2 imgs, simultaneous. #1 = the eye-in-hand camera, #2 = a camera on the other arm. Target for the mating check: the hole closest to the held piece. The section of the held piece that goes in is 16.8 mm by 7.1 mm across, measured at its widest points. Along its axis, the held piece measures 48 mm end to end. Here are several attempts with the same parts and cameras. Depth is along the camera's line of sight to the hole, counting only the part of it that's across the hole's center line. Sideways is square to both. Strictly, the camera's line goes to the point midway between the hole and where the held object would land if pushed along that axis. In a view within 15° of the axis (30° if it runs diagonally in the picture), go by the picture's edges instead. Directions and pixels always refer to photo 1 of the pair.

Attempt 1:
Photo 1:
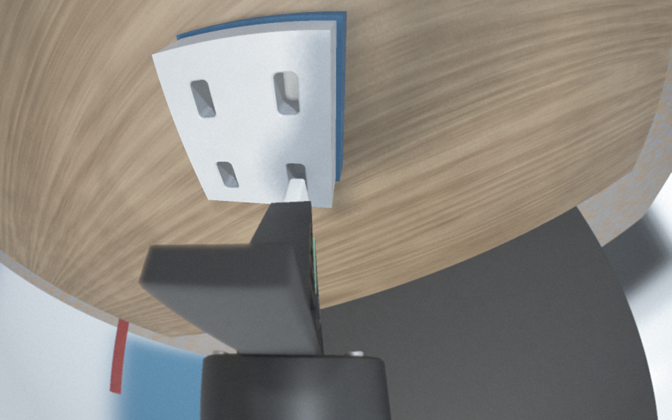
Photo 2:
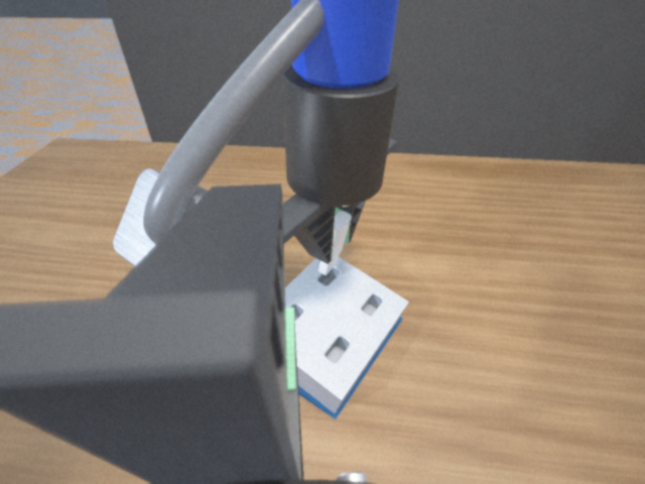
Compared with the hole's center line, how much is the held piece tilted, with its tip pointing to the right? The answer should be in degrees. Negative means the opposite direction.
0.0
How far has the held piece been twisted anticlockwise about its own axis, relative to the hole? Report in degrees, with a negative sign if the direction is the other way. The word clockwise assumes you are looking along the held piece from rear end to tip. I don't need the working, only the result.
3.6
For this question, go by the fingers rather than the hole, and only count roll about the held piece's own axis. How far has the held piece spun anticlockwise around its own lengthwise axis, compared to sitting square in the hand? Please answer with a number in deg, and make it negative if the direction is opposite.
3.6
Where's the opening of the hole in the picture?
(296, 179)

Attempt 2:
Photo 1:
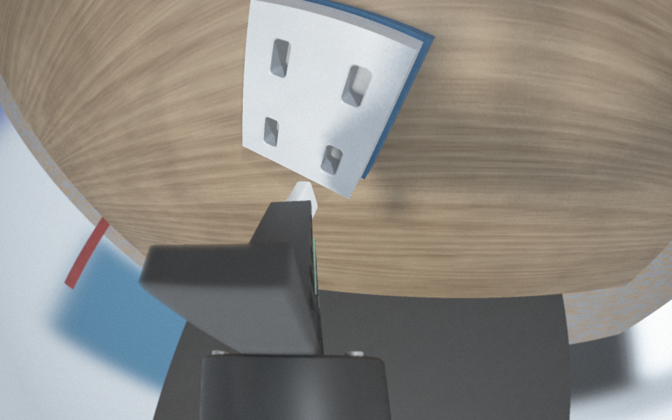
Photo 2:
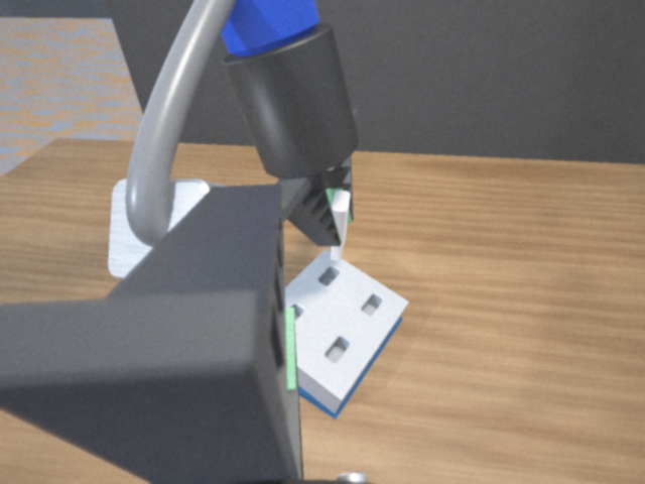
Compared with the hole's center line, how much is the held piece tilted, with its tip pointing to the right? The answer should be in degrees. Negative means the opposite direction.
-5.5
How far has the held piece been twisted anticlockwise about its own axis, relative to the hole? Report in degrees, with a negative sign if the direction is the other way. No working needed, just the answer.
26.7
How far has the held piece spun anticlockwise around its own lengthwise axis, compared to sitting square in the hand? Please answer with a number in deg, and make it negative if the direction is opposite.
12.1
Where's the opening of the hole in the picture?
(330, 161)

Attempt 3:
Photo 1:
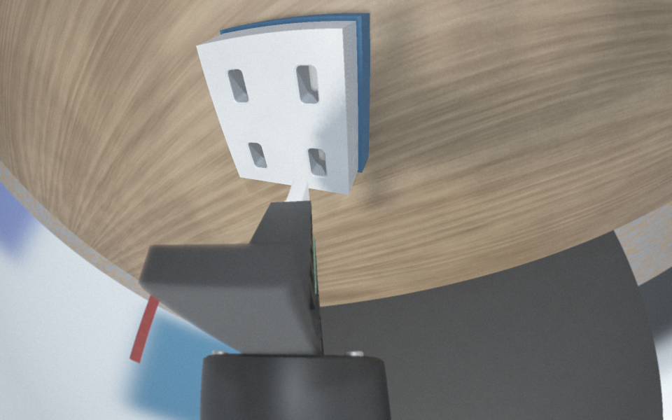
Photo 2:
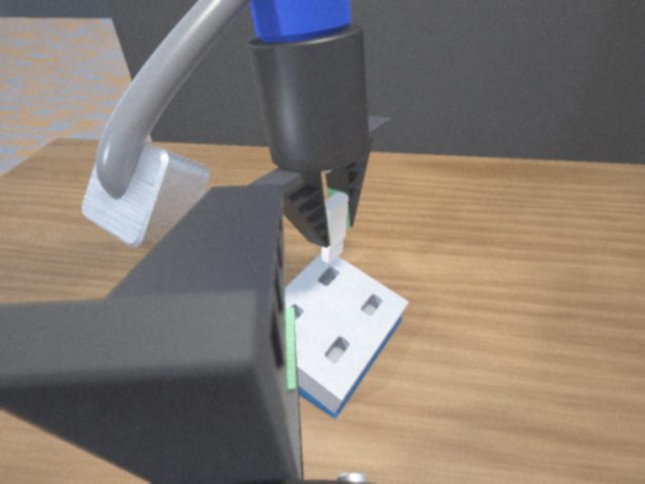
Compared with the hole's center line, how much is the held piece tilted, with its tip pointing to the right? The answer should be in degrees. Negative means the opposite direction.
-7.3
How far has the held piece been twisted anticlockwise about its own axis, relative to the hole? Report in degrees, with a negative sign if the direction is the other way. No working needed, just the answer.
-3.6
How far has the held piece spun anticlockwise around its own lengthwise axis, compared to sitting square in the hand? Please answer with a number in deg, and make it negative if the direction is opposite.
-0.1
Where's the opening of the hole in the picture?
(317, 163)

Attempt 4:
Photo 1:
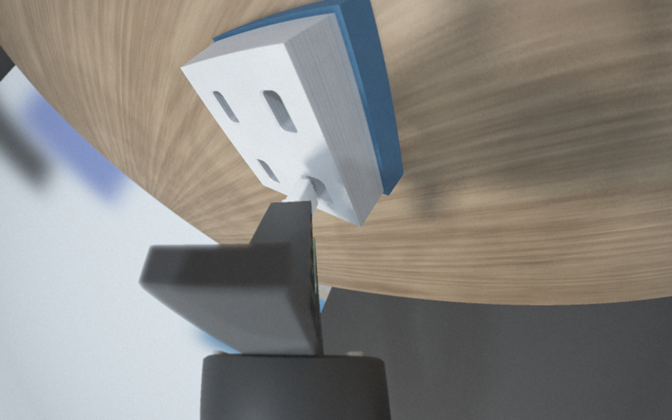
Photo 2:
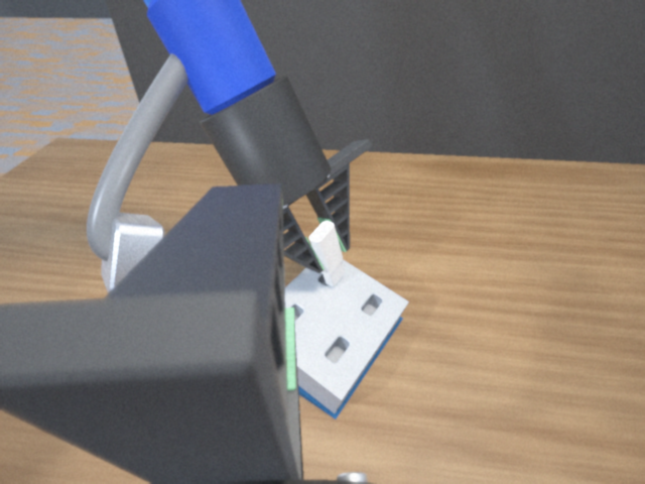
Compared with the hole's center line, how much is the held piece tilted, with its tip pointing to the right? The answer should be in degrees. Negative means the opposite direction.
-8.8
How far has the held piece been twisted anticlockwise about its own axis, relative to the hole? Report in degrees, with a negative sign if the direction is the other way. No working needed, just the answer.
-0.4
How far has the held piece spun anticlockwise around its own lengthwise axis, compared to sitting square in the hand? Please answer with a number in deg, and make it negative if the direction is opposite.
12.7
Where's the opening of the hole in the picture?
(320, 191)
